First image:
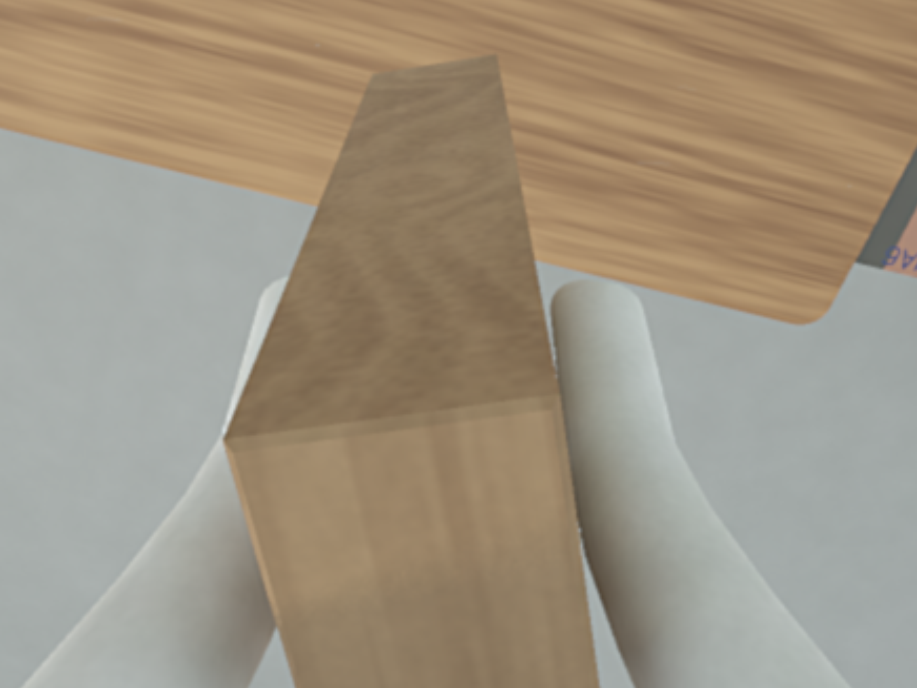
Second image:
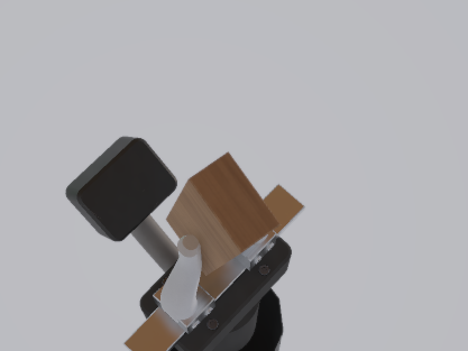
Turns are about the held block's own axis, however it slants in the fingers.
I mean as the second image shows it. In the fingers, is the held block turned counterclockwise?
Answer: no

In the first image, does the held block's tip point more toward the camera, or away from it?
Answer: away

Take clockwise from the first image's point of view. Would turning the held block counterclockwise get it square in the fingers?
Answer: no
